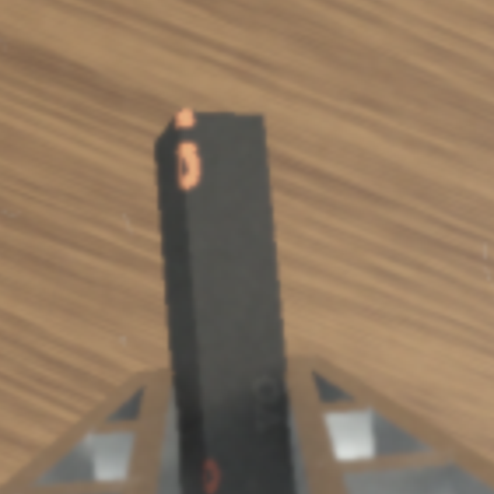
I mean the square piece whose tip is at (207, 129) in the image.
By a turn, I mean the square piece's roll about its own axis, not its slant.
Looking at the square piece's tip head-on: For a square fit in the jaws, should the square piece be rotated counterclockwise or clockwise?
clockwise

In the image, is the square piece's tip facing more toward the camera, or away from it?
away
